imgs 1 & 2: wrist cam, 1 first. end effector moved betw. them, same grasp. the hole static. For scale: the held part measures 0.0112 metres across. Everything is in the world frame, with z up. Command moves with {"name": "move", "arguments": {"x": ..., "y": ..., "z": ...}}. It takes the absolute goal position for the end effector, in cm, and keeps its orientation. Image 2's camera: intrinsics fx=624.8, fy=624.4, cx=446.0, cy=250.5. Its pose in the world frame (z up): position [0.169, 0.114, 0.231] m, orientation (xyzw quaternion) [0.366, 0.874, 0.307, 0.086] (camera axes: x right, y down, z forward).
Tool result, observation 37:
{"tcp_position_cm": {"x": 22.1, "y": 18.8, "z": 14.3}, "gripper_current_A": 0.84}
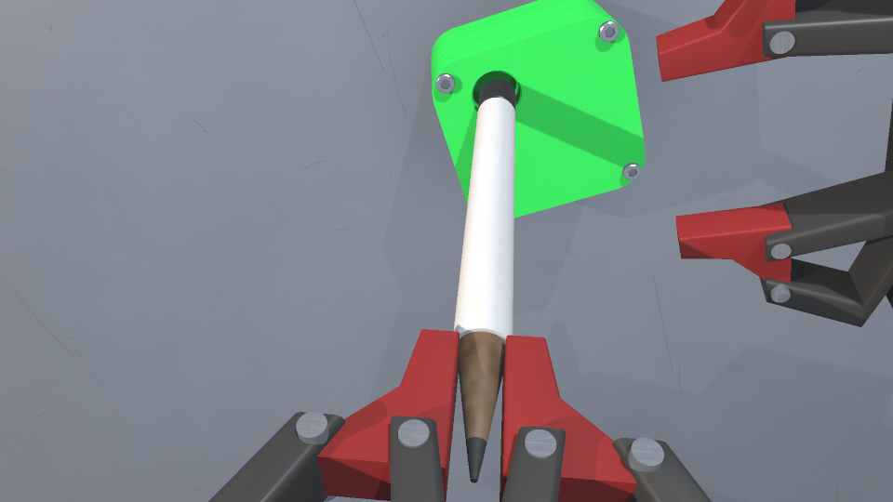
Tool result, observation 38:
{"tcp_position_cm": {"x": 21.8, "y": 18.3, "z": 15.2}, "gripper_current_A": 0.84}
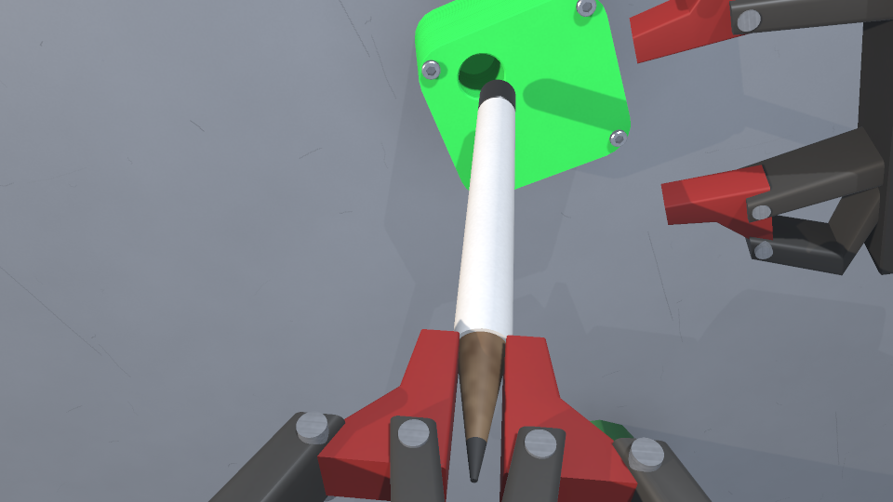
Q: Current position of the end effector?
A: {"x": 21.8, "y": 18.3, "z": 15.2}

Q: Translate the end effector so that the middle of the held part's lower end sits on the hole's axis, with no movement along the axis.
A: {"name": "move", "arguments": {"x": 21.9, "y": 17.9, "z": 15.2}}
